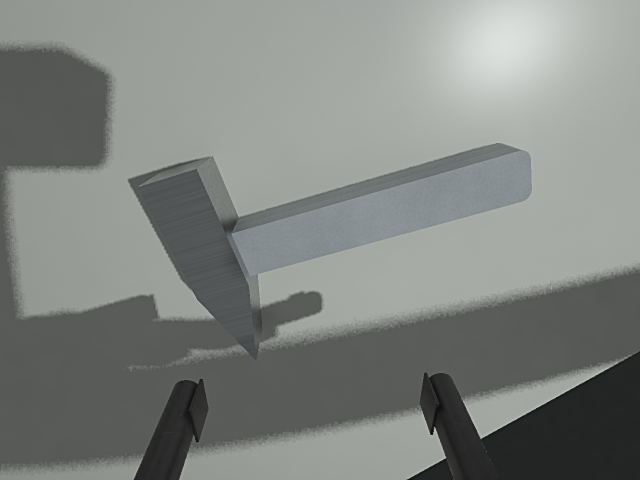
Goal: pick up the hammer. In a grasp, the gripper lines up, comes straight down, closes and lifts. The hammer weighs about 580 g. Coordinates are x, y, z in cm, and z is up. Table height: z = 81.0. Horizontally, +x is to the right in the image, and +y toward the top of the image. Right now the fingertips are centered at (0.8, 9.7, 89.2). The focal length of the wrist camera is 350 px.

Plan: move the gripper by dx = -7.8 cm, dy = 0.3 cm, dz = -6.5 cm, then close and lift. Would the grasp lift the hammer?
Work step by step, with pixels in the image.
Open fingertips: (91, 294) and (245, 290)
Their height above the table: 1.7 cm
Way in: a finger hits the hammer at (241, 289).
Answer: No
